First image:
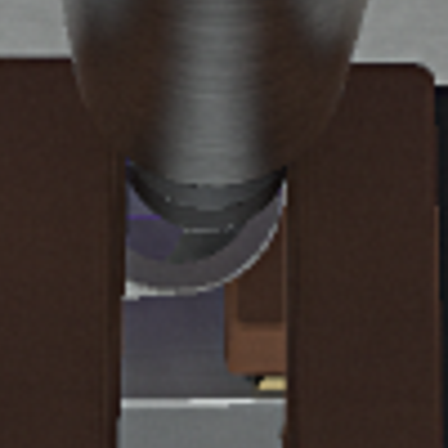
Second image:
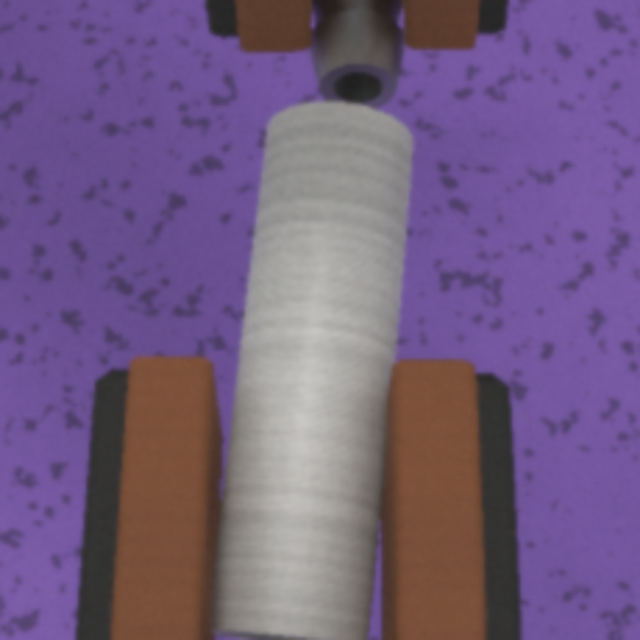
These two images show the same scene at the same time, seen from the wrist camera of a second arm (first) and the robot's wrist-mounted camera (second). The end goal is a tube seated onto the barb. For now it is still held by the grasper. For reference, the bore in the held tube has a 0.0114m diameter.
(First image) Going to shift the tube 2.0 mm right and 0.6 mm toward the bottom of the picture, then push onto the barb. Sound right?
No. Tilt the tube's back end 5° right and 10° toward the bottom of the picture, pivoting on its leading end. Then make that move, and push it straight on.
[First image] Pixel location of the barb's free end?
(205, 171)
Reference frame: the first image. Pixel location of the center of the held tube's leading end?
(176, 183)
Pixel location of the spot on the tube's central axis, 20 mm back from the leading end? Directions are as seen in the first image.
(153, 198)
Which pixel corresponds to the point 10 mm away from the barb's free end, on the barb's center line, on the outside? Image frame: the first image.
(204, 203)
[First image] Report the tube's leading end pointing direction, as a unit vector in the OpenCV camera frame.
[0.08, -0.10, -0.99]
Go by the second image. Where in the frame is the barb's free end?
(358, 87)
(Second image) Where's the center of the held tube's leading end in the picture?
(340, 134)
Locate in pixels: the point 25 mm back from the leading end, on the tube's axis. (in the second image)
(317, 357)
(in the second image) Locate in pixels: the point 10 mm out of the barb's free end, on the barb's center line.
(359, 162)
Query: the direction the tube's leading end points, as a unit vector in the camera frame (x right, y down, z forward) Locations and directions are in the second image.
[0.11, -0.97, 0.23]
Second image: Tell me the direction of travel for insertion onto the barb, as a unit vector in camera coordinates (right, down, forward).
[0.02, -0.92, 0.39]
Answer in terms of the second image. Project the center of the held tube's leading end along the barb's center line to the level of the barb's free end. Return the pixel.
(340, 90)
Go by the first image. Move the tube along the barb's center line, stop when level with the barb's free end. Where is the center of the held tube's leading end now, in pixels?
(176, 163)
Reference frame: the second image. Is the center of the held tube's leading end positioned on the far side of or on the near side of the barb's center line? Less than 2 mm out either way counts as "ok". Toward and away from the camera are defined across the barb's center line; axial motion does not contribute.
ok
